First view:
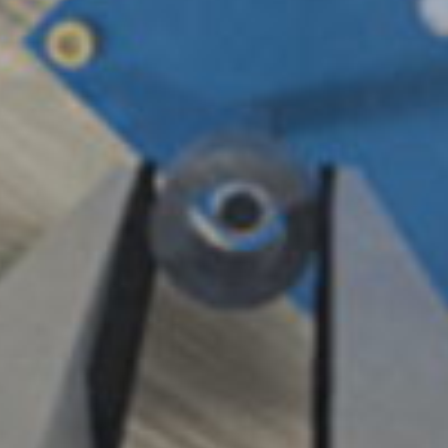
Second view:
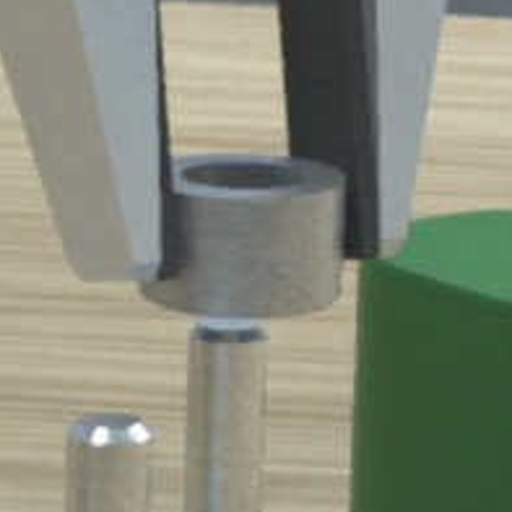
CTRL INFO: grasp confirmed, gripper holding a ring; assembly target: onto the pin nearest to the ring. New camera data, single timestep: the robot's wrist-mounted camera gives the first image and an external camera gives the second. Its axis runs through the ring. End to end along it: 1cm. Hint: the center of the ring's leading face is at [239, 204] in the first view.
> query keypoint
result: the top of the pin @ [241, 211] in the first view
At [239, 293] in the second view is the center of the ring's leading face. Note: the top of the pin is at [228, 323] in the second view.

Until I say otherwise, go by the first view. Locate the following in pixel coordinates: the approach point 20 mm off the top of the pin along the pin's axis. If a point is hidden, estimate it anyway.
[228, 271]
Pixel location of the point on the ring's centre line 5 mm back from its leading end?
[236, 218]
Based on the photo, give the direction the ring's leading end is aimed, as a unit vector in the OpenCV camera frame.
[-0.02, -0.26, 0.97]
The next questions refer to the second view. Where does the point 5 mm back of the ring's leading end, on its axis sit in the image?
[241, 234]
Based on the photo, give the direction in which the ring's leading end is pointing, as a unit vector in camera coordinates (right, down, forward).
[-0.05, 0.98, 0.17]
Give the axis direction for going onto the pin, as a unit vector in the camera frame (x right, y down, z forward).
[-0.05, 0.99, 0.16]
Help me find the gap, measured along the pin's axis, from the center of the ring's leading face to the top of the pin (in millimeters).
2.9 mm
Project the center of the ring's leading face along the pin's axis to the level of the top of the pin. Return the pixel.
[238, 327]
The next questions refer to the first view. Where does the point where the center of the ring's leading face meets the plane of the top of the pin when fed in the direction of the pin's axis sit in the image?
[240, 197]
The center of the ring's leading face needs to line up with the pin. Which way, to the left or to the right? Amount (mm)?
right, 0.4 mm
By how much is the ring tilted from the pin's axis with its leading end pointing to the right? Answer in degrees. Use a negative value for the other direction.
-0.1
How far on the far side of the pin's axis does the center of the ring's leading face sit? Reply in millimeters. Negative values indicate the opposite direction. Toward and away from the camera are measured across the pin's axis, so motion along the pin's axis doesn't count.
-1.6
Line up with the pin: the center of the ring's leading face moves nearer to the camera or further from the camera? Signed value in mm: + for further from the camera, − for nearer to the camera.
1.6
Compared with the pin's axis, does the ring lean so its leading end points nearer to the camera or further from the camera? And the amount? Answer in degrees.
0.0 degrees
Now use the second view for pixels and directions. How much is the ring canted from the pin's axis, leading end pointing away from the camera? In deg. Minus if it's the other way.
0.1
